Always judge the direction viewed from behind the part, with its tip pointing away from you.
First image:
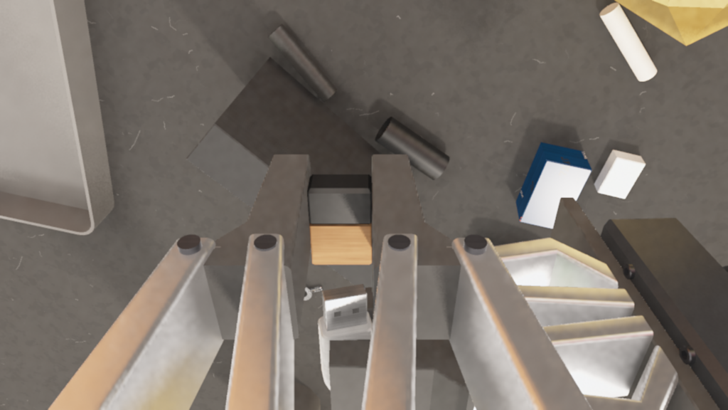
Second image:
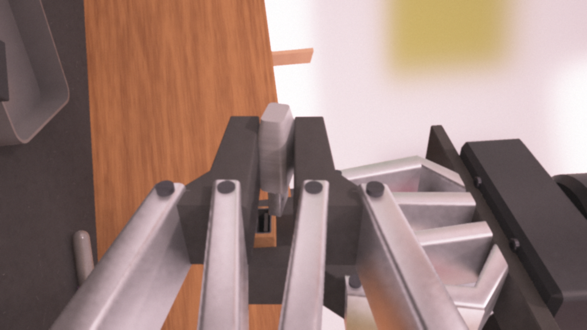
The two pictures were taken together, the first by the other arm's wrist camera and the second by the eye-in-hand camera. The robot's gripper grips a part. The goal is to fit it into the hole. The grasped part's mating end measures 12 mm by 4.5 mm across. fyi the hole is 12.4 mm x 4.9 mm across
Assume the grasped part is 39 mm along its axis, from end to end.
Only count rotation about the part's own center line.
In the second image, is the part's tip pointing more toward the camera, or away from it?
away
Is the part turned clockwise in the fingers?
yes
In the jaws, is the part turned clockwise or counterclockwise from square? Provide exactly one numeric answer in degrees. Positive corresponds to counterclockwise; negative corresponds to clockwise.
-12
